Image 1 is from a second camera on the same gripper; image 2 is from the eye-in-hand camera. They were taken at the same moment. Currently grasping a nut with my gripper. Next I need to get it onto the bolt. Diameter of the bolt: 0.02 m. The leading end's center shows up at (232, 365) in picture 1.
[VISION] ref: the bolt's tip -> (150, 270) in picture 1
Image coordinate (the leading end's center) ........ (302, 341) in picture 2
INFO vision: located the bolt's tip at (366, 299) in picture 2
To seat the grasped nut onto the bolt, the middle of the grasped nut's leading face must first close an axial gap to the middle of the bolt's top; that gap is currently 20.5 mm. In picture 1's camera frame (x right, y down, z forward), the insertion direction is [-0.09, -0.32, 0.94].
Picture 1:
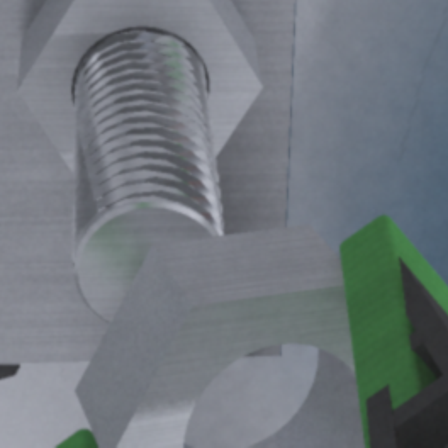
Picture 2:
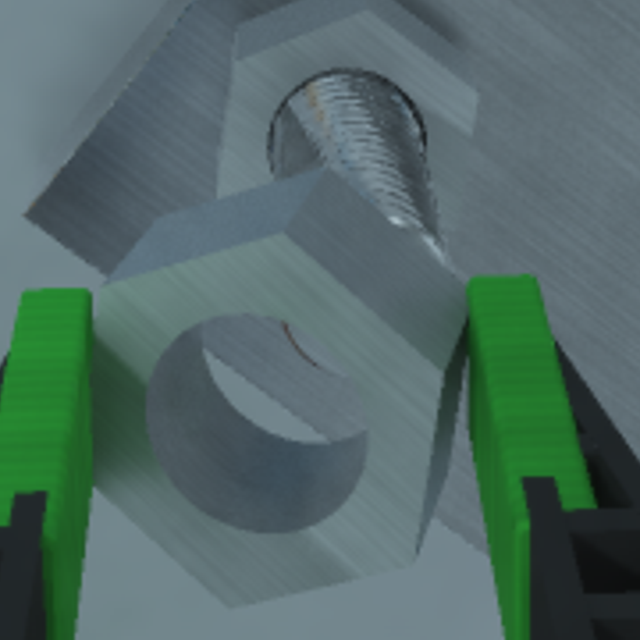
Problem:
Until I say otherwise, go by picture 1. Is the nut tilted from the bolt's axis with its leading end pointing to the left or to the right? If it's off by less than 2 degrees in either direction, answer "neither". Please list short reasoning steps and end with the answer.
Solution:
Leading end at (232, 365)
10 mm back along its center line: (258, 406)
If it were straight, that would be at (239, 422)
The difference has a component of 20.4 px to the right
At about 9.14 px/mm, that's 20.4 / 9.14 = 2.2 mm
Its rear end leans asin(2.2 / 10) = 13° that way, so its leading end points to the left
Answer: left
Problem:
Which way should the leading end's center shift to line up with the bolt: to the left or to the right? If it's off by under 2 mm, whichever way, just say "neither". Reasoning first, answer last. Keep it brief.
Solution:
Leading end at (232, 365), bolt at (150, 270)
Gap along the axis ≈ 20.5 mm
Pushed straight on, it lands at (220, 263)
Its miss has a component of 69.9 px to the right
Scale that way ≈ 7.98 px/mm
Offset = 69.9 / 7.98 = 8.8 mm
Answer: left
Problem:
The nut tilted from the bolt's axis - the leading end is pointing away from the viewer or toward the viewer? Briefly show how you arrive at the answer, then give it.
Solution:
Leading end at (232, 365)
10 mm back along its center line: (258, 406)
If it were straight, that would be at (239, 422)
The difference has a component of 11.9 px toward the viewer
At about 7.58 px/mm, that's 11.9 / 7.58 = 1.6 mm
Its rear end leans asin(1.6 / 10) = 9° that way, so its leading end points away from the viewer
Answer: away
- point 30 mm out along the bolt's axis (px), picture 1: (159, 427)
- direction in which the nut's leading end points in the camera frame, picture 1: [-0.30, -0.15, 0.94]
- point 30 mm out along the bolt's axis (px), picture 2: (383, 434)
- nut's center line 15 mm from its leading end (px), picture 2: (261, 413)
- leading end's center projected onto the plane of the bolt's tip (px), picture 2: (298, 257)
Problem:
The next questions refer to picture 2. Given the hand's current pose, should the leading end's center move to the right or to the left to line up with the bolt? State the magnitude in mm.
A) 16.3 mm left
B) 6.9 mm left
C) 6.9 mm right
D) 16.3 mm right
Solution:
C
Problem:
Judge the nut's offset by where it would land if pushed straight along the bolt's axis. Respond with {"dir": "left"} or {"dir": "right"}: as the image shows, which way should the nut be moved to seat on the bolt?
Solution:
{"dir": "right"}
